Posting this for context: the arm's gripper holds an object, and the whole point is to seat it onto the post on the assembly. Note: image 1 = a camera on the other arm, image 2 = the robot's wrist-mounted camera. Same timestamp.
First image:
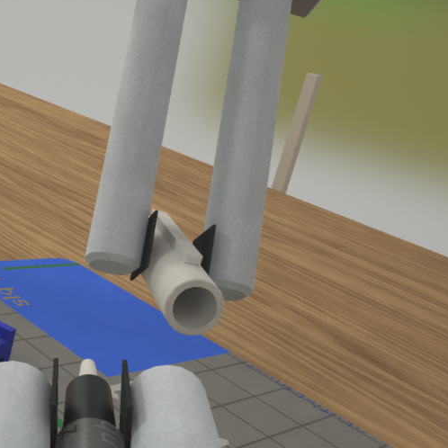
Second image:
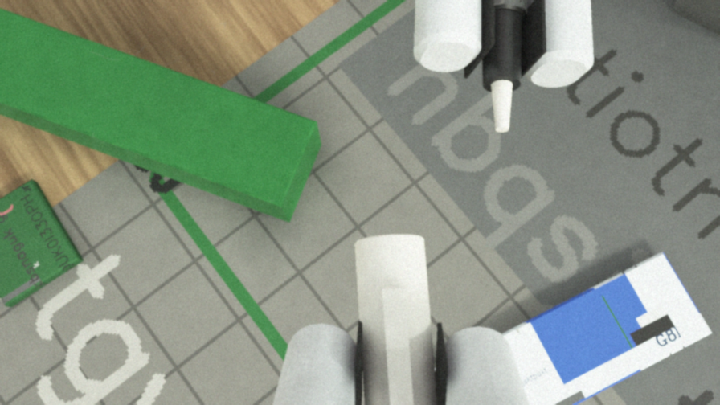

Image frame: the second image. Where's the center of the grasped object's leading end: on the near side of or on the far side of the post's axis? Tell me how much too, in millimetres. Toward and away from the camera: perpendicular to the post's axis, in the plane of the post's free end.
Near side, 7.6 mm
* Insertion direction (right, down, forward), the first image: [-0.03, 0.32, -0.95]
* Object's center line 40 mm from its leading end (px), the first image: [155, 249]
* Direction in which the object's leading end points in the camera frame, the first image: [0.09, 0.28, -0.95]
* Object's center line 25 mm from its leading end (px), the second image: [398, 373]
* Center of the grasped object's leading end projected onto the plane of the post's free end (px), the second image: [393, 115]
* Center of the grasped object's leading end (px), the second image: [389, 240]
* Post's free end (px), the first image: [88, 365]
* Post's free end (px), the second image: [502, 129]
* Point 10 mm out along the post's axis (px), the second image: [502, 174]
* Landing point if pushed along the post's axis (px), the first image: [214, 367]
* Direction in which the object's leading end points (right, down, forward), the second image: [-0.06, -0.97, 0.23]

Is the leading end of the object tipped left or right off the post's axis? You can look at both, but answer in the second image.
Left

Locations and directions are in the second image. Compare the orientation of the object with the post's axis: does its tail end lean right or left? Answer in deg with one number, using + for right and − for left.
5.9
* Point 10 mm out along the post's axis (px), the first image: [87, 340]
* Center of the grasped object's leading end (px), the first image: [194, 308]

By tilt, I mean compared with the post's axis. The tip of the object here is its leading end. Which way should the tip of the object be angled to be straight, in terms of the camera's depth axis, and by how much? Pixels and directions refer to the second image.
Away from the camera, 4.0°

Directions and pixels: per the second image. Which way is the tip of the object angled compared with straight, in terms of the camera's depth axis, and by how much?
Toward the camera, 4.0°

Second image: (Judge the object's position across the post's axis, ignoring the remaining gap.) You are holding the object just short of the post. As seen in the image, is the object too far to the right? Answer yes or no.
No
